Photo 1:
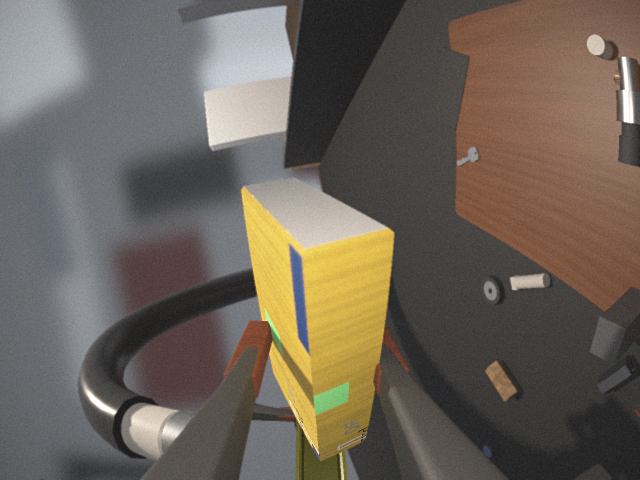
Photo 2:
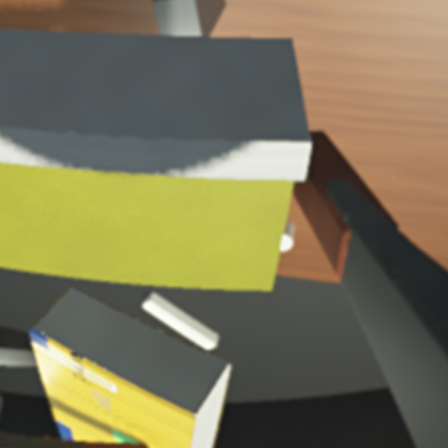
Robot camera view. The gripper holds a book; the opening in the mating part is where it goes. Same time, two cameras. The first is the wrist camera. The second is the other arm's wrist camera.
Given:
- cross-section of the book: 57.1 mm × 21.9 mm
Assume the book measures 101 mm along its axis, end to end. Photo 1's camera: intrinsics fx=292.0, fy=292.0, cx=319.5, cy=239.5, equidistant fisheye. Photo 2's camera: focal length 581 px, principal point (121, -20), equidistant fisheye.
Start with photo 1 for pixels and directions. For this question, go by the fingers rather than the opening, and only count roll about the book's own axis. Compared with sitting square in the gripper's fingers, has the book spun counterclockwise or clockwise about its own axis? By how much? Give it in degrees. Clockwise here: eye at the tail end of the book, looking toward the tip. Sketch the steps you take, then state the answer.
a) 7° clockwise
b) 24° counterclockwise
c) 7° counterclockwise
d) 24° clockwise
Across its tip, its midline runs from (295, 413) to (333, 398)
Square in the fingers, that would run from (294, 406) to (335, 405)
So it's rolled about 24° counterclockwise
Answer: b
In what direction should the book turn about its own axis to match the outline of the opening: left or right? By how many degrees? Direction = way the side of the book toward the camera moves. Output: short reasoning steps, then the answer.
Across its tip, its midline runs from (295, 413) to (333, 398)
Matched to the opening, that would run from (294, 406) to (335, 405)
So it's rolled about 24° right
Answer: Left, 24°
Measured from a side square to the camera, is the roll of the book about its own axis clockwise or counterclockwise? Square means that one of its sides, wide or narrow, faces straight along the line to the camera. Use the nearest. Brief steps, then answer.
Across its tip, its midline runs from (295, 413) to (333, 398)
Square to the camera, that would run from (294, 407) to (335, 404)
So it's rolled about 21° counterclockwise
Answer: Counterclockwise
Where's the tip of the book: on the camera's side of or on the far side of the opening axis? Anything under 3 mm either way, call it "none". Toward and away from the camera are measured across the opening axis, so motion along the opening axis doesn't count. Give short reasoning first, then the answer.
Photo 1: tip at (314, 406), opening at (320, 445)
Photo 2: tip at (127, 347), opening at (127, 230)
Let g be the gap along the axis, d the offset away from photo 1's camera, and s the offset to the right in photo 1
s ≈ -2.3 mm
In photo 1 it looks 20.2 mm out along the axis: 0.42 g + 0.91 d + 0.01 s = 20.2
In photo 2 it looks 36.0 mm out along the axis: 0.65 g + 0.16 d - 0.74 s = 36.0
Solving: g = 53.4 mm, d = -2.4 mm
Answer: none
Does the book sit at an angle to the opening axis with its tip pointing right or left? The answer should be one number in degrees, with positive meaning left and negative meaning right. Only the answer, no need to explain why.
-1
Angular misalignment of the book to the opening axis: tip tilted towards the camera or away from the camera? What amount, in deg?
Away, 1°
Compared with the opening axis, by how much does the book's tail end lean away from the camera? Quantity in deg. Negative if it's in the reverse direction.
-1
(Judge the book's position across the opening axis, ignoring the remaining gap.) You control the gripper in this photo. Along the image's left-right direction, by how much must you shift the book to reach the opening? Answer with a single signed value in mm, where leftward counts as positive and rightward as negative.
-2.3 mm
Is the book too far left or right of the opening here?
left
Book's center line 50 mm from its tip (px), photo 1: (308, 334)
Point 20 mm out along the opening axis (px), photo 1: (319, 432)
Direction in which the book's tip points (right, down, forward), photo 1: [0.03, 0.90, 0.43]
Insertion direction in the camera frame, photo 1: [0.01, 0.91, 0.42]
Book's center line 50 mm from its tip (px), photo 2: (131, 412)
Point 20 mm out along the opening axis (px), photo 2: (131, 279)
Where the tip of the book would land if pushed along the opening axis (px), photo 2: (116, 237)
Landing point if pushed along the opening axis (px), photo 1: (316, 449)
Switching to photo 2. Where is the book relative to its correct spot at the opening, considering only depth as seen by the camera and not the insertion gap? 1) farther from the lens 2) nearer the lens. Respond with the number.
2
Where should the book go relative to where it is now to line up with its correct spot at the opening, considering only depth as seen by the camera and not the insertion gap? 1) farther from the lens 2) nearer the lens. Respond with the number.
1
